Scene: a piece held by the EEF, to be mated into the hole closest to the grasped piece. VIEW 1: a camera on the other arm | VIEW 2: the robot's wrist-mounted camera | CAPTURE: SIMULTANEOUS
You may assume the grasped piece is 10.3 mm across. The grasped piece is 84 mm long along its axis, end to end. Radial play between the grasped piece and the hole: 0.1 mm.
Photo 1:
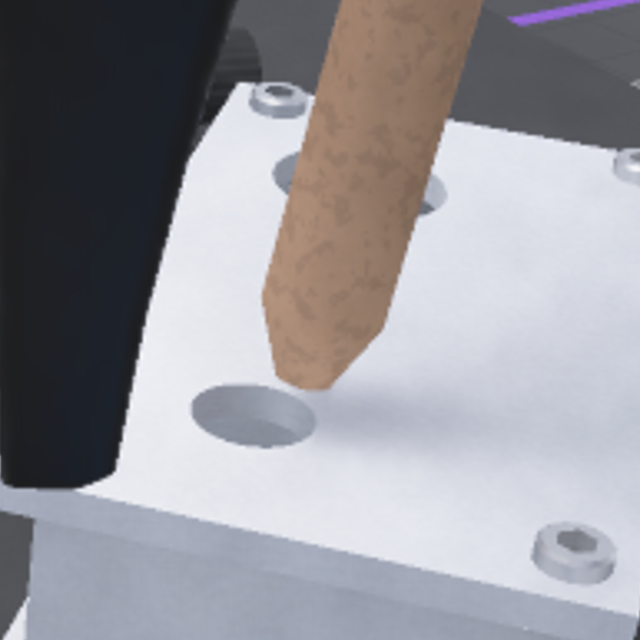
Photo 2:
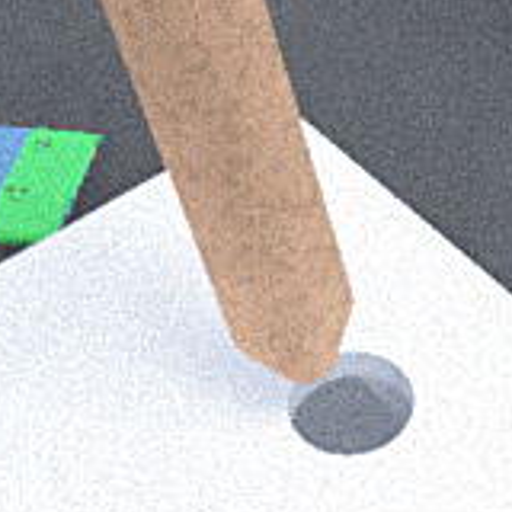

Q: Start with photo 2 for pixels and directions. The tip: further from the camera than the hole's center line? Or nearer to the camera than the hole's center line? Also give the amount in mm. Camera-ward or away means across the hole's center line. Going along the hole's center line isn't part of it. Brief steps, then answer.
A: Photo 2: tip at [308, 360], hole at [351, 401]
Photo 1: tip at [302, 378], hole at [253, 415]
Let g be the gap along the axis, d the offset away from photo 2's camera, and s the offset to the right in photo 2
s ≈ -3.2 mm
In photo 2 it looks 3.6 mm out along the axis: 0.62 g + 0.79 d + 0.01 s = 3.6
In photo 1 it looks 3.5 mm out along the axis: 0.87 g - 0.33 d - 0.36 s = 3.5
Solving: g = 3.4 mm, d = 1.9 mm
So: 1.9 mm further
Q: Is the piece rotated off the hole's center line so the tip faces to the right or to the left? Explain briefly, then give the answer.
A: Tip at [308, 360]
30 mm back along its center line: [216, 92]
If it were straight, that would be at [284, 83]
The difference has a component of 68.9 px to the left
At about 14.08 px/mm, that's 68.9 / 14.08 = 4.9 mm
Its top leans asin(4.9 / 30) = 9° that way, so its tip points to the right
So: right
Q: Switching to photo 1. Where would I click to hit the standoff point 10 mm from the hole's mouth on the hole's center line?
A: [269, 308]
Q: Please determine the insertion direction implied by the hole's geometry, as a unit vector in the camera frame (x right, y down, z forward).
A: [-0.08, 0.83, 0.56]
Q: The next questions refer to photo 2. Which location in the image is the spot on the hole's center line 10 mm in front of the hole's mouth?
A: [346, 319]
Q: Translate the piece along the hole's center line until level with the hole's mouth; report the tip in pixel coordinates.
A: [311, 387]
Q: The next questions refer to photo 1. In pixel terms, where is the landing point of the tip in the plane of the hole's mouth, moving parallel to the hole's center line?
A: [297, 414]
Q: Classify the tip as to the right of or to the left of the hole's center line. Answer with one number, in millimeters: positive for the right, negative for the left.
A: 3.6
